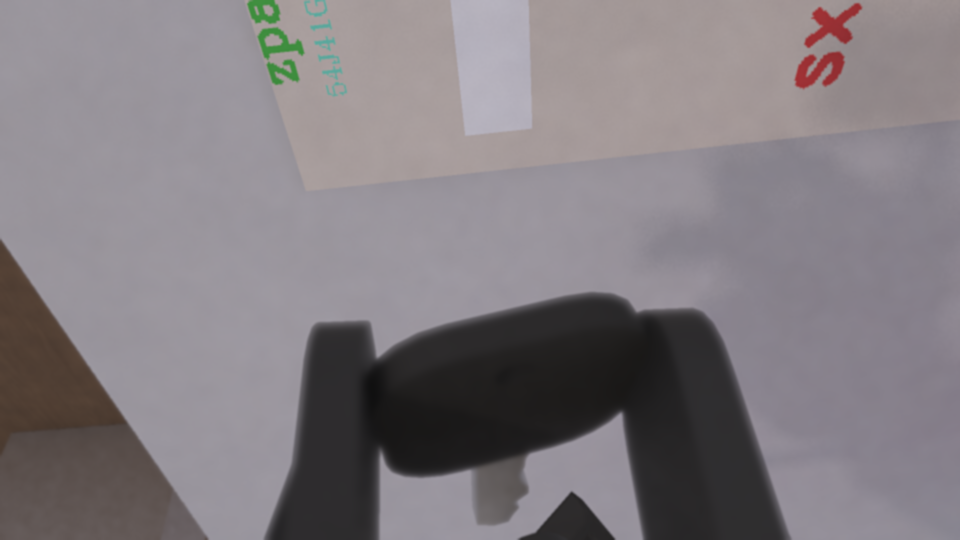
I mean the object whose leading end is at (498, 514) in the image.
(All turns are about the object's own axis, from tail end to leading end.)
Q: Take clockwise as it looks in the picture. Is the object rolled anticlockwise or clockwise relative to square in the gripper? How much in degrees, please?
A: anticlockwise, 11°
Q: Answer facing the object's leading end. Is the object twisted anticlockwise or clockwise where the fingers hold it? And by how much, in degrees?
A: clockwise, 11°
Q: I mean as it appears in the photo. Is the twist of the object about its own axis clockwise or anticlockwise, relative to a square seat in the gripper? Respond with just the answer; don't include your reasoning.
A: anticlockwise
